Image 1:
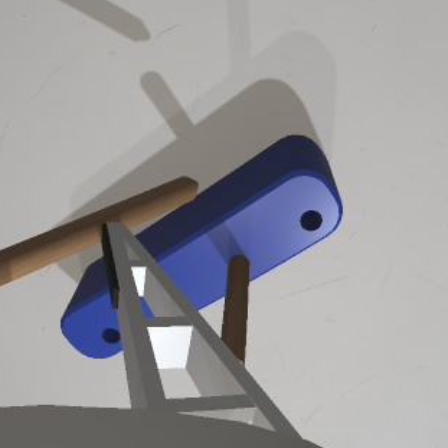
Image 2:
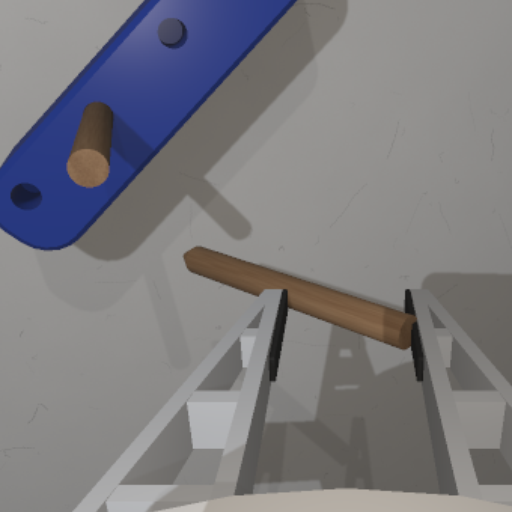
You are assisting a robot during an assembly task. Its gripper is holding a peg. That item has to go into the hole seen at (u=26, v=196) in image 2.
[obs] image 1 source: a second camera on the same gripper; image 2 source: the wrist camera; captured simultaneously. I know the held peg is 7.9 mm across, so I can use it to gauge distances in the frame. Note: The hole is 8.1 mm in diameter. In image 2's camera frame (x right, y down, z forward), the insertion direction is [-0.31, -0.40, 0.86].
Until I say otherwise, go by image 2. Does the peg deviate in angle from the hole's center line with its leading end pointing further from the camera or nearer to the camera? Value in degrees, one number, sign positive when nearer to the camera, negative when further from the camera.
-10

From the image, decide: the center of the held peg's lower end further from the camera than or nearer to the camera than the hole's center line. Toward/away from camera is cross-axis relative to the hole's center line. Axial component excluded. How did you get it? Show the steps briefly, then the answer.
Image 2: leading end at (186, 255), hole at (26, 196)
Image 1: leading end at (196, 184), hole at (311, 220)
Let g be the gap along the axis, d the offset away from image 2's camera, and s the offset to the right in image 2
s ≈ 44.0 mm
In image 2 it looks -1.8 mm out along the axis: 0.32 g + 0.89 d - 0.32 s = -1.8
In image 1 it looks -18.1 mm out along the axis: 0.45 g - 0.74 d - 0.5 s = -18.1
Solving: g = 19.7 mm, d = 6.7 mm
So: Further

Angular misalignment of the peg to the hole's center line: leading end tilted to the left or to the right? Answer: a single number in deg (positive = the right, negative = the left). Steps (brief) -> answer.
Leading end at (186, 255)
50 mm back along its center line: (317, 301)
If it were straight, that would be at (206, 341)
The difference has a component of 113.5 px to the right
At about 4.21 px/mm, that's 113.5 / 4.21 = 27.0 mm
Its rear end leans asin(27.0 / 50) = 33° that way, so its leading end points to the left
So: -33

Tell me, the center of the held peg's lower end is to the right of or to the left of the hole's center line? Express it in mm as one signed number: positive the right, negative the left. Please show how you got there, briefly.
Leading end at (186, 255), hole at (26, 196)
Gap along the axis ≈ 19.7 mm
Pushed straight in, it lands at (180, 232)
Its miss has a component of 156.4 px to the right
Scale that way ≈ 3.55 px/mm
Offset = 156.4 / 3.55 = 44.1 mm
So: 44.1

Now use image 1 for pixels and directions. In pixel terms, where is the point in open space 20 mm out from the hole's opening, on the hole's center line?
(316, 248)

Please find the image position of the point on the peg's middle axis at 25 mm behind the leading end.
(140, 208)

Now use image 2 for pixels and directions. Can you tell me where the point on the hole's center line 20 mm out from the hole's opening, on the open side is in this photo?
(15, 219)

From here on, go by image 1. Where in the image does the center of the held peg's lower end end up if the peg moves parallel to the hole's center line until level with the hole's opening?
(200, 161)
